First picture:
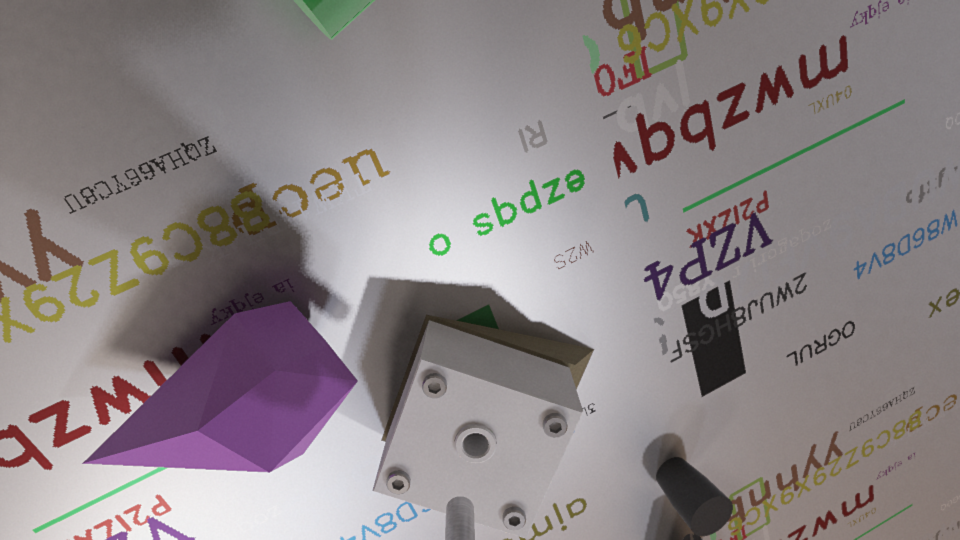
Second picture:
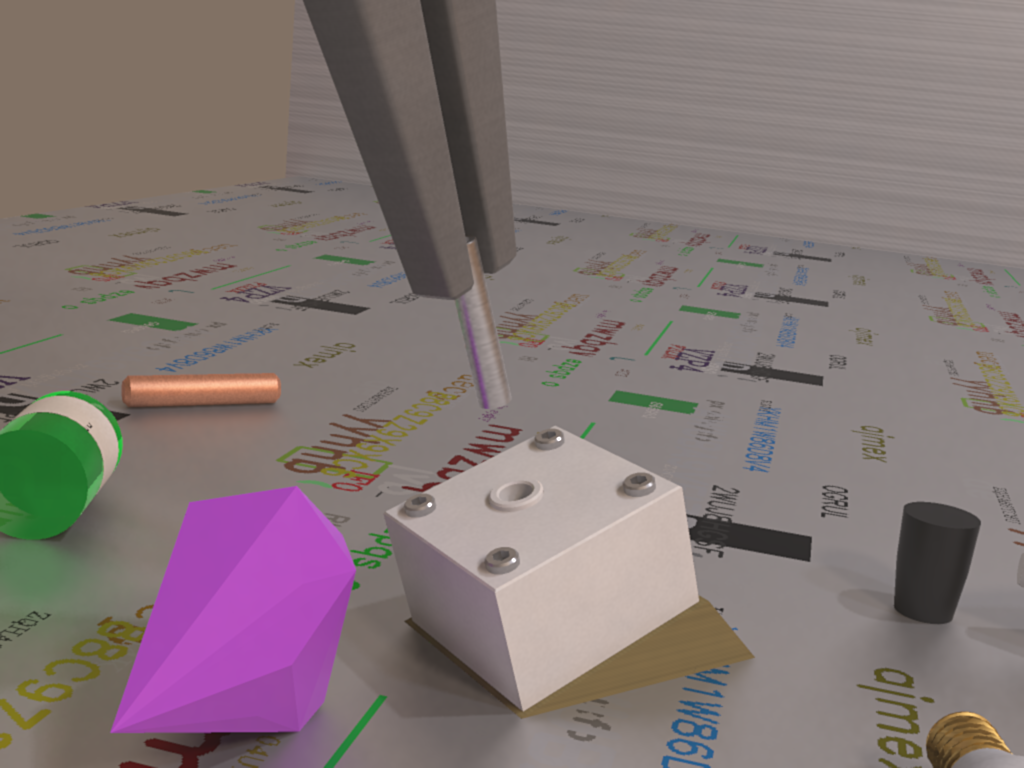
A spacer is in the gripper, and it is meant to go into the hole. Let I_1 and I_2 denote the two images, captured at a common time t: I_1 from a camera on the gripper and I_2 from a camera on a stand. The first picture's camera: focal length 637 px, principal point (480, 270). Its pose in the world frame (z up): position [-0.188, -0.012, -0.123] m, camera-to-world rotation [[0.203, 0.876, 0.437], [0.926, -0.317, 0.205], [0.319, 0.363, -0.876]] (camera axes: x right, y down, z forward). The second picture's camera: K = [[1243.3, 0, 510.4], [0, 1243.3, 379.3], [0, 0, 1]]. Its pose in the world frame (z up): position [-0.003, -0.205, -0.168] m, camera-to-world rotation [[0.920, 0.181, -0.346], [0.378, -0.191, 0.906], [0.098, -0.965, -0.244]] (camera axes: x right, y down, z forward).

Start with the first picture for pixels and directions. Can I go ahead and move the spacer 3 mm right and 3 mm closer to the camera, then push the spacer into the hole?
Not yet. Swing the spacer's rear end 2° farther from the camera, pivoting on its leading end. Then make that move, and guide it straight in.
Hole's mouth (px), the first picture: (475, 445)
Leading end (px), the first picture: (460, 508)
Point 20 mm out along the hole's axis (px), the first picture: (475, 494)
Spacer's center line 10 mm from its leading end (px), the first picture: (459, 538)
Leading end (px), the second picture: (495, 401)
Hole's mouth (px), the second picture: (515, 490)
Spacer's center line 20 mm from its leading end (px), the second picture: (471, 298)
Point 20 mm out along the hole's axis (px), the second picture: (495, 398)
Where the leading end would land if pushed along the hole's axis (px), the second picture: (516, 501)
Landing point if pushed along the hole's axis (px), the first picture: (462, 454)
